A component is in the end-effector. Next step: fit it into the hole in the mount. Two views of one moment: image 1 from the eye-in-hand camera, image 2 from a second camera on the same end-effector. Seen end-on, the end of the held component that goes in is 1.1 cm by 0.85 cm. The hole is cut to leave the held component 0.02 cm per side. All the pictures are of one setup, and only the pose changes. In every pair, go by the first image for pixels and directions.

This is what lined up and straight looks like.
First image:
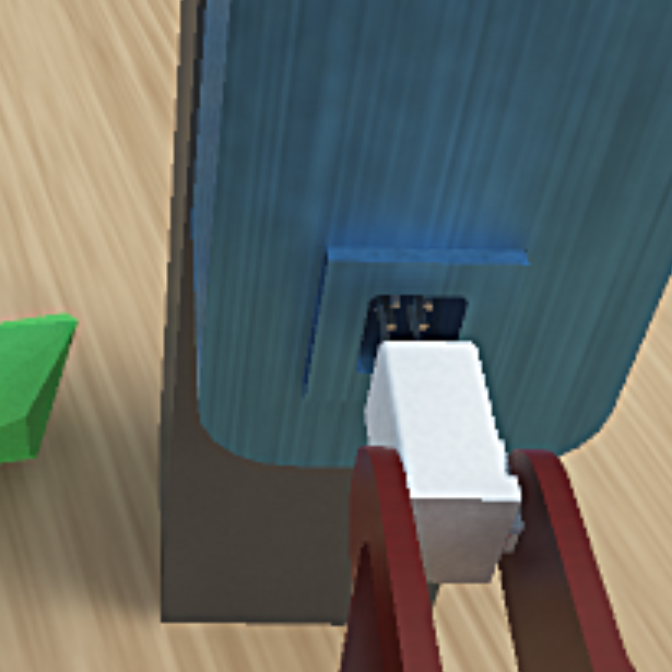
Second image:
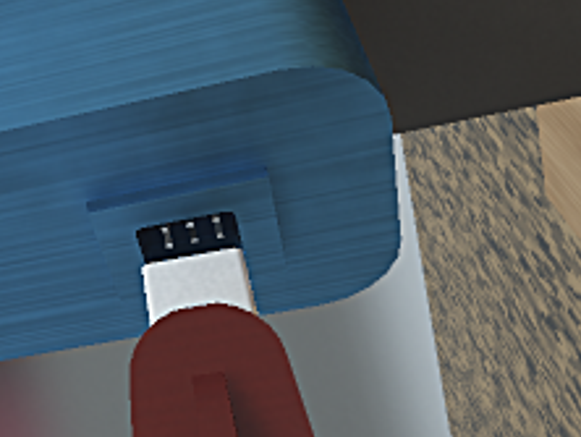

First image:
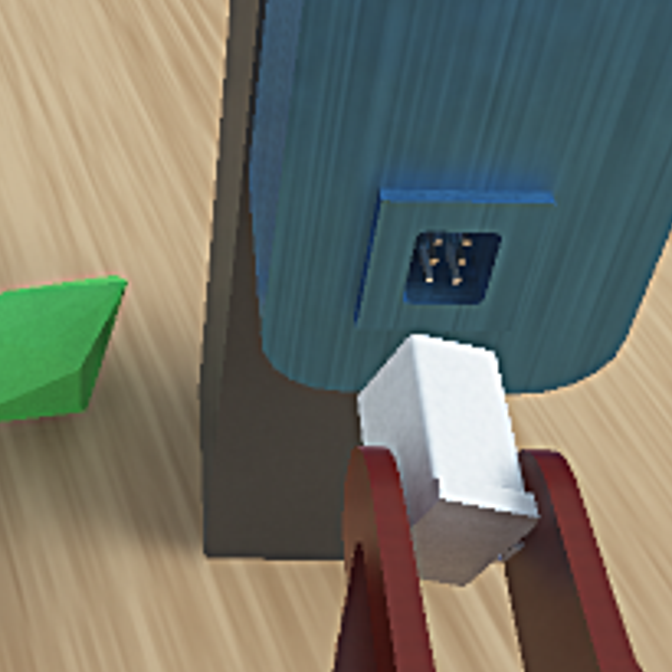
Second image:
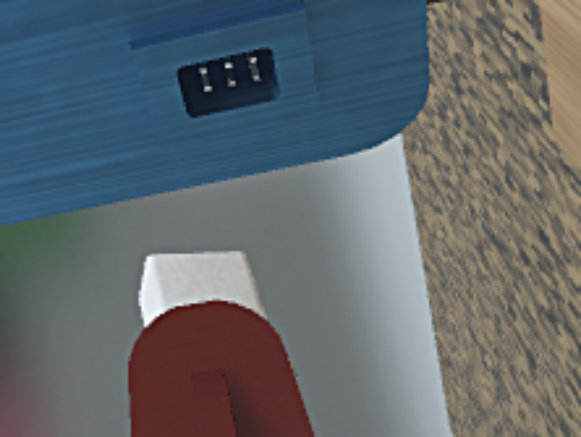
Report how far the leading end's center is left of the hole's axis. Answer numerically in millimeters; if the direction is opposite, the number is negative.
4.6
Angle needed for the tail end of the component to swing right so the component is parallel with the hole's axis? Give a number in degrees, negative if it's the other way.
1
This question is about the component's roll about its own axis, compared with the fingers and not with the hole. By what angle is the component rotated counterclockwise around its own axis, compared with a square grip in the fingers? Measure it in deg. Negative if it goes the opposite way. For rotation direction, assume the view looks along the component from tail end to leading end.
-18
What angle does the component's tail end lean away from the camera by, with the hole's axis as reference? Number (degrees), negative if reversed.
3
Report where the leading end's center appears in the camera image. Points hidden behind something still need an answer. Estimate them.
x=424, y=374
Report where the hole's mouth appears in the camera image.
x=450, y=269

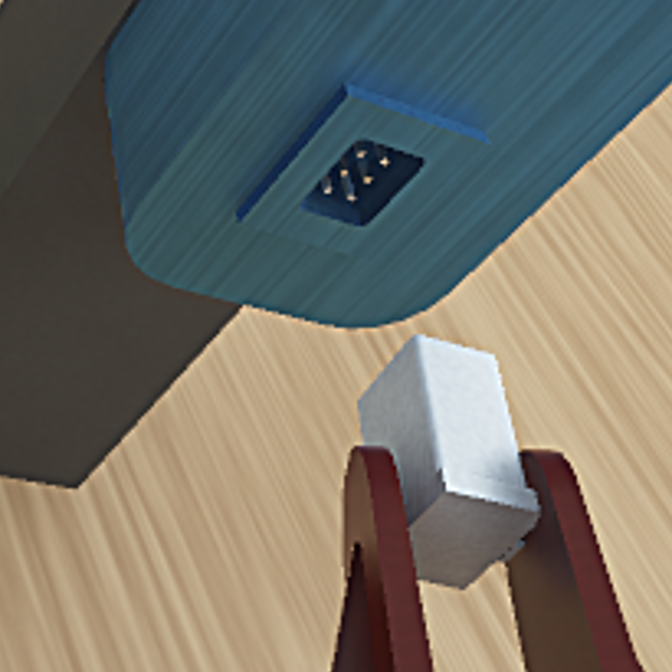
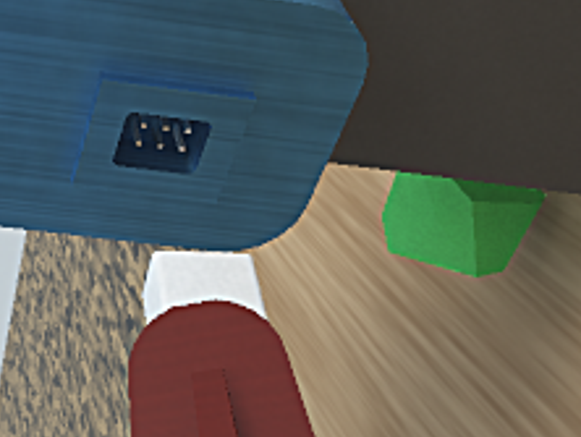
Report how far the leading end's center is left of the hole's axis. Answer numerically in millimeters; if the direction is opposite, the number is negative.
-0.1
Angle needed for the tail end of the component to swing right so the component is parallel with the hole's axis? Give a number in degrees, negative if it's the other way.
5
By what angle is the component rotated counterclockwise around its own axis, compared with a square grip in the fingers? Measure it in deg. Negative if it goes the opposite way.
-20
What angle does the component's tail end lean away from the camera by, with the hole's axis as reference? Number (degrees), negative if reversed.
-6
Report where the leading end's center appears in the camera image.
x=424, y=378
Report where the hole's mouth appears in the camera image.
x=361, y=184
